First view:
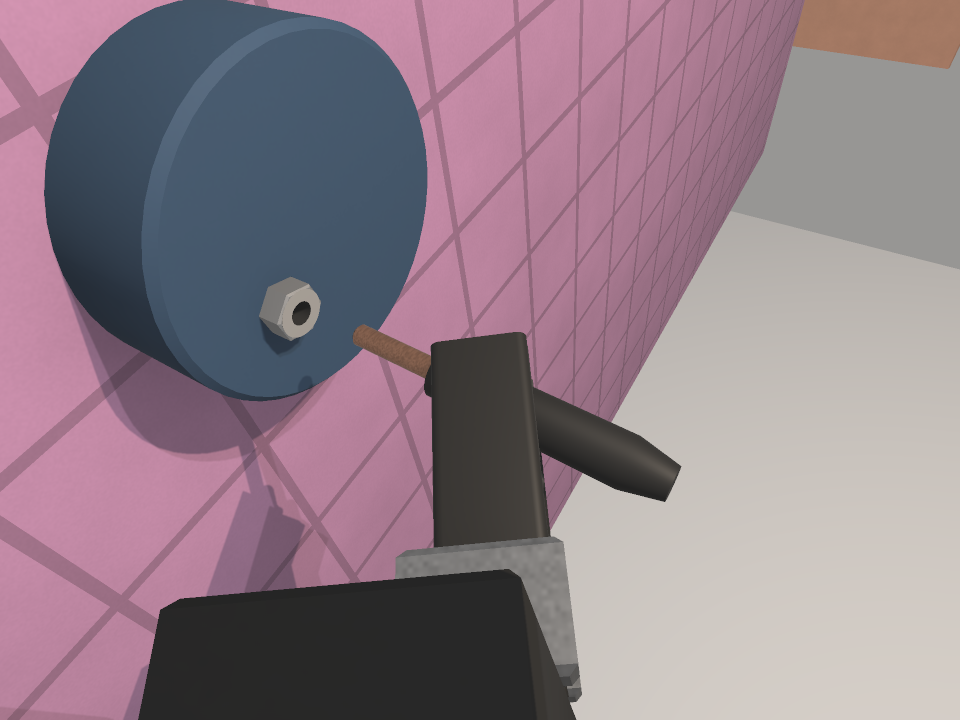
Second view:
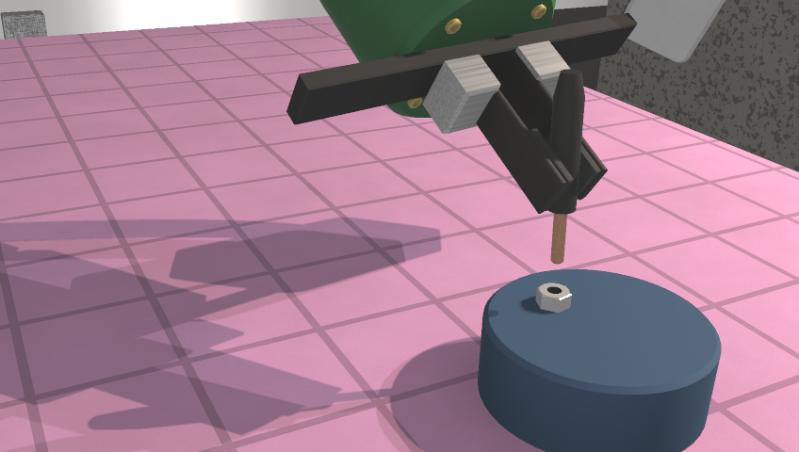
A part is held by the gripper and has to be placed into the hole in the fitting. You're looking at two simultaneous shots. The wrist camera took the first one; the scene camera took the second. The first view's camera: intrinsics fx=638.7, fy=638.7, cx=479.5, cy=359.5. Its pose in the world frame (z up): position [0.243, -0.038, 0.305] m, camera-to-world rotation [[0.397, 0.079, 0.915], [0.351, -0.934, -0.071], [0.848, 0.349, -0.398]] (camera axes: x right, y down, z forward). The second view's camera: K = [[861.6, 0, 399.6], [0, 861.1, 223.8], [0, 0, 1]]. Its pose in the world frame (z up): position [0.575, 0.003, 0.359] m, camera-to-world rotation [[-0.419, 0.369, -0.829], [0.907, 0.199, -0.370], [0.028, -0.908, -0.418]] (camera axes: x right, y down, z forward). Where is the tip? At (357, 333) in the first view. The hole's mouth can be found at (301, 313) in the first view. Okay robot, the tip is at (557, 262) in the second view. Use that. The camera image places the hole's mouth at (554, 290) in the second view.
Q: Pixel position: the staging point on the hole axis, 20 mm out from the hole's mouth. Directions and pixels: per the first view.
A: (387, 350)
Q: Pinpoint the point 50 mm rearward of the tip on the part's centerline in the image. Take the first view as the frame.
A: (613, 455)
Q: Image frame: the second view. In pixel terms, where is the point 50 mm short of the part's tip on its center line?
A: (568, 104)
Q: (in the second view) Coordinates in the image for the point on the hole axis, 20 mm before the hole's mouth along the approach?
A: (561, 232)
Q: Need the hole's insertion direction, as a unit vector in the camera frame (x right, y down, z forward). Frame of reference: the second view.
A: [-0.03, 0.91, 0.42]
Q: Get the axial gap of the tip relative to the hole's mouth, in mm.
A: 11.3 mm
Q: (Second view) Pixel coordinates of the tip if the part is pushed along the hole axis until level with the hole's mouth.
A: (553, 294)
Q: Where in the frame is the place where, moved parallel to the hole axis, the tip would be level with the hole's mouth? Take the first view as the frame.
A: (311, 313)
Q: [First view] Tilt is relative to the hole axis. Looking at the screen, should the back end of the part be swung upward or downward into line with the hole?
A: upward
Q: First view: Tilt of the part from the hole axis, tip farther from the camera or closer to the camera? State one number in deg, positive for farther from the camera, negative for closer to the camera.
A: -1
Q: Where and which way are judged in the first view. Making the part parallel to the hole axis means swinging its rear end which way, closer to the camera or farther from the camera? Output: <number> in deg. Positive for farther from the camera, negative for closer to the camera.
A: -1
